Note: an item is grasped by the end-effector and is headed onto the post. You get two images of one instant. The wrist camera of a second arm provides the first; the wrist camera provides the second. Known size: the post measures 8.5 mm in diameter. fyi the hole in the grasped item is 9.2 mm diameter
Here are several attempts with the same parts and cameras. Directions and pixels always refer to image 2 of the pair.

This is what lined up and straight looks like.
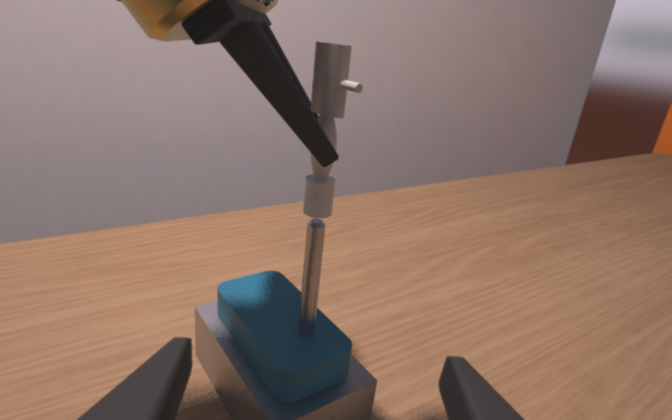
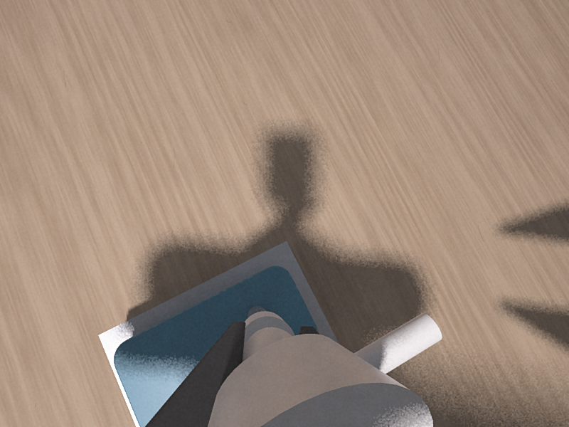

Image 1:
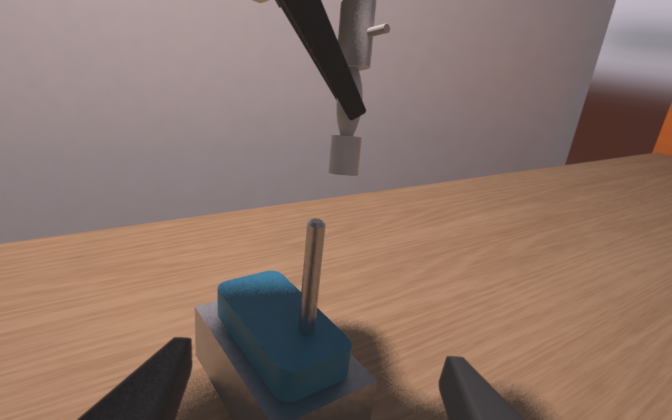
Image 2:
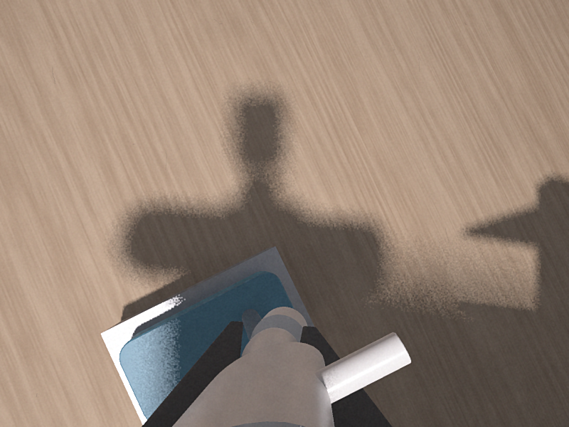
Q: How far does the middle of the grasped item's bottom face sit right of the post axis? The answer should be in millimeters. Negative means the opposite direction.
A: 2

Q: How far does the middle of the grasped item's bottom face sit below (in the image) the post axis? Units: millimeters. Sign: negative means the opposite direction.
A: -9

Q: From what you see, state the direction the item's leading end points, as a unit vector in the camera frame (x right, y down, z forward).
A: [0.07, 0.15, 0.99]

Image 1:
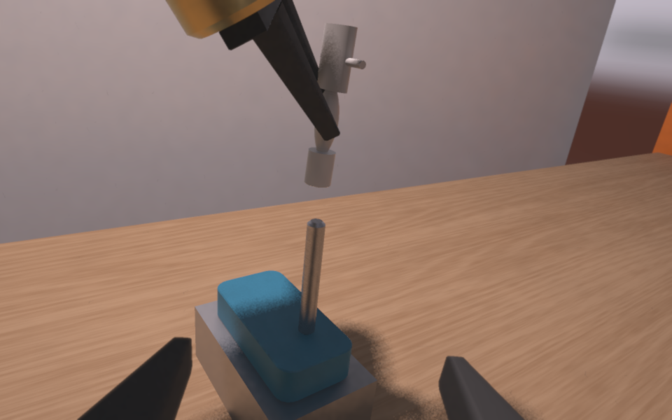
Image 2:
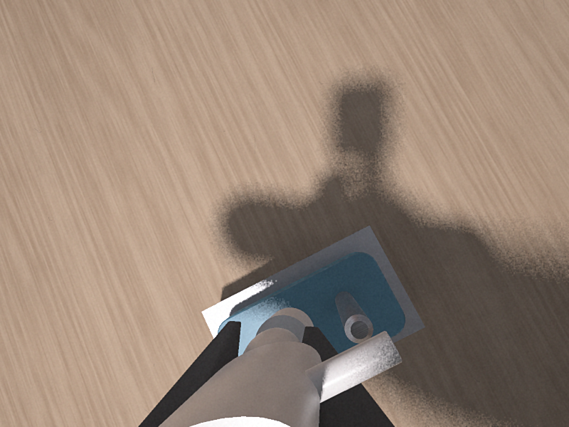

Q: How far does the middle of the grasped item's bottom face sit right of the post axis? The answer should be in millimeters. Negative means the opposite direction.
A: -20

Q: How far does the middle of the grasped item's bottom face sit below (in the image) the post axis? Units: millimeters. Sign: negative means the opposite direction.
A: -1

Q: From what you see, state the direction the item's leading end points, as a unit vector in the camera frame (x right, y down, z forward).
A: [0.12, 0.16, 0.98]

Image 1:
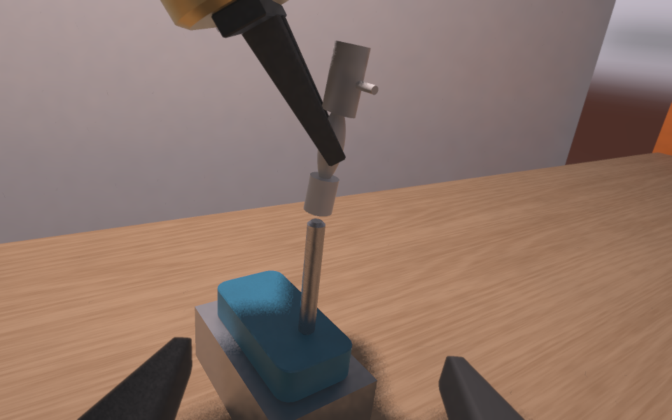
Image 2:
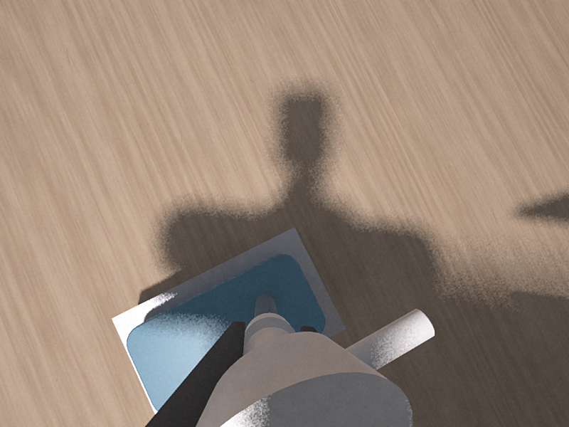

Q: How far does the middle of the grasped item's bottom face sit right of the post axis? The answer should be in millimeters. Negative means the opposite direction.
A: 0

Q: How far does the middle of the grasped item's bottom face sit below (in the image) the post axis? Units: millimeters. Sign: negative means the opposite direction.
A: 0

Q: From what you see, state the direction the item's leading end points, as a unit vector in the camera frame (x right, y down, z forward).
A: [-0.06, 0.22, 0.97]

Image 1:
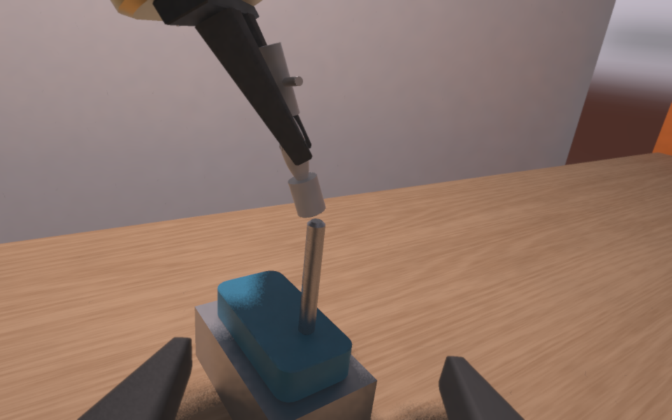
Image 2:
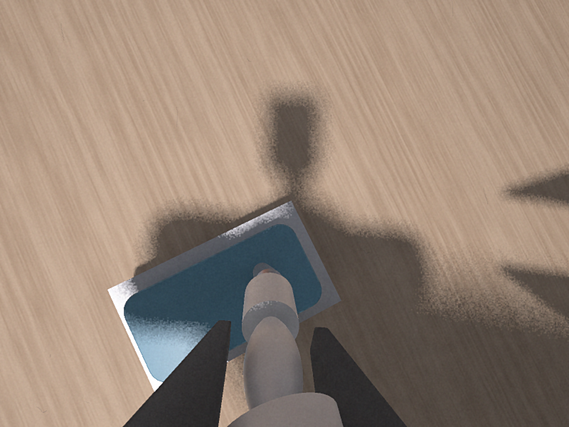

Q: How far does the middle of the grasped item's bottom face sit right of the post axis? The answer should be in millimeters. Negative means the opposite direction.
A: 0

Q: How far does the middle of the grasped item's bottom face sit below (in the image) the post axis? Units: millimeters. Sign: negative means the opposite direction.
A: 3

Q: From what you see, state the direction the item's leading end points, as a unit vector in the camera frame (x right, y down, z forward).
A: [-0.07, -0.23, 0.97]
